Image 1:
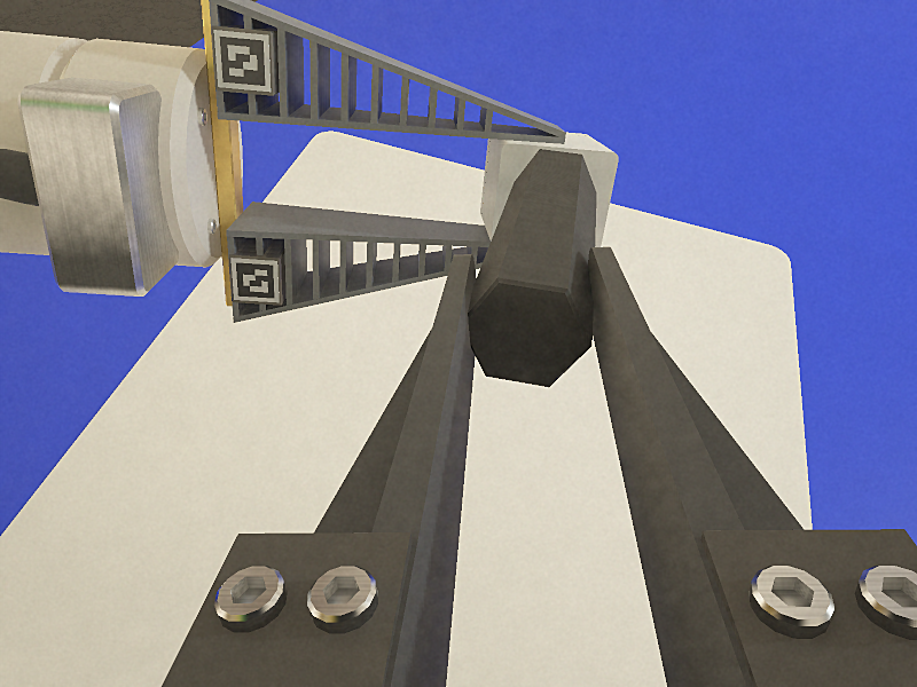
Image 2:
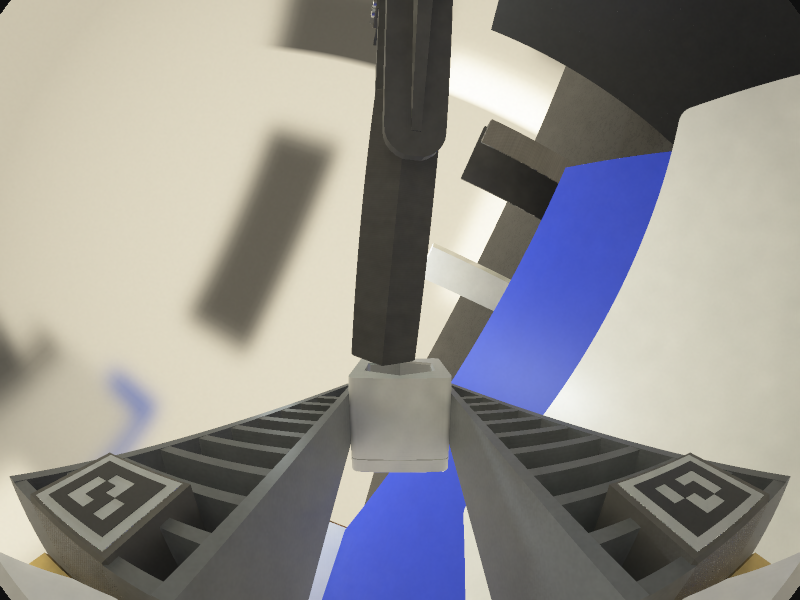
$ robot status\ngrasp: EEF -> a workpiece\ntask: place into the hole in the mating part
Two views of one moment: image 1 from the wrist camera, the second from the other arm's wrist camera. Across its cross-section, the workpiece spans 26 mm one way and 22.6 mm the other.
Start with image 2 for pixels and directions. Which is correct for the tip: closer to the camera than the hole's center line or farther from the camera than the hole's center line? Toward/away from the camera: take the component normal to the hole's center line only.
closer
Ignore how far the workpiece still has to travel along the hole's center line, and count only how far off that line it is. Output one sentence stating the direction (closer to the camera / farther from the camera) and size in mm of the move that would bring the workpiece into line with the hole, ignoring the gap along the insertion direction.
Move it 1 mm farther from the camera.
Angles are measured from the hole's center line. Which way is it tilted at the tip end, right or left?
left
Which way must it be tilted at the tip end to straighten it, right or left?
right
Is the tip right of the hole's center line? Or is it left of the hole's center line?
left
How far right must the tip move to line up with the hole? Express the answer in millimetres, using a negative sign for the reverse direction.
6
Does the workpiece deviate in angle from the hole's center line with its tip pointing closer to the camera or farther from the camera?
farther
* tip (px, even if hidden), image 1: (555, 186)
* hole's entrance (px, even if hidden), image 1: (553, 201)
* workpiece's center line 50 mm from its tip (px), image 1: (542, 249)
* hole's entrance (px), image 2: (399, 366)
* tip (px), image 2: (383, 351)
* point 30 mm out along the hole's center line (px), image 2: (399, 287)
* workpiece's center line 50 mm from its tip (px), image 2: (396, 214)
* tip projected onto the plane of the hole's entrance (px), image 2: (383, 367)
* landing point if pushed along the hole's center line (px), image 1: (551, 182)
